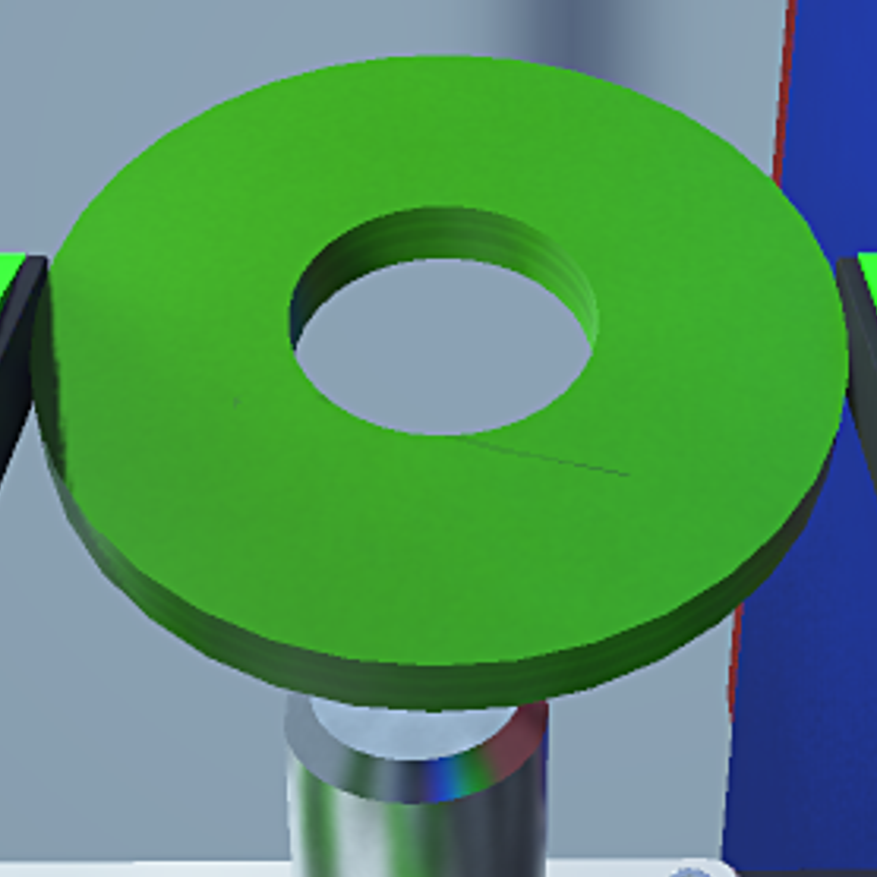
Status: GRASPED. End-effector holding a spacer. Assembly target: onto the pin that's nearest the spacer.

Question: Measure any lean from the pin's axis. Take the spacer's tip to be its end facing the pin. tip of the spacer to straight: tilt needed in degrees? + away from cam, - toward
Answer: -18°
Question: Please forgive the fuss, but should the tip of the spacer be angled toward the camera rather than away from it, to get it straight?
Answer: Yes
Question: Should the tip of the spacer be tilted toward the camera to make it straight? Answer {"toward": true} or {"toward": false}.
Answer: {"toward": true}
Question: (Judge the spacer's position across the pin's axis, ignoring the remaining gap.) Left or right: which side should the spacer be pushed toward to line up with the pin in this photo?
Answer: left
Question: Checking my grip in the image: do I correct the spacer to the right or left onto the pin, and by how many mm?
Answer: Left, 2.3 mm
